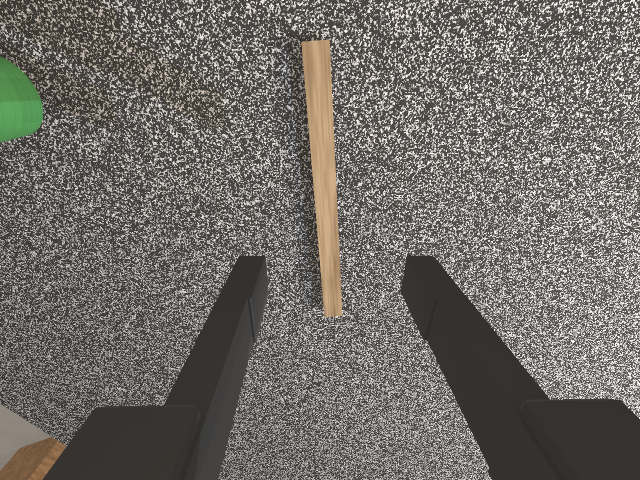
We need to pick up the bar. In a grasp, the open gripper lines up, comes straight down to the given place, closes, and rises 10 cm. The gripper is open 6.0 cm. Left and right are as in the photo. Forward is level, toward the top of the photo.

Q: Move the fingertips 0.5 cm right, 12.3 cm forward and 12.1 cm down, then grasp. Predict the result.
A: The fingers miss it, and close on air.
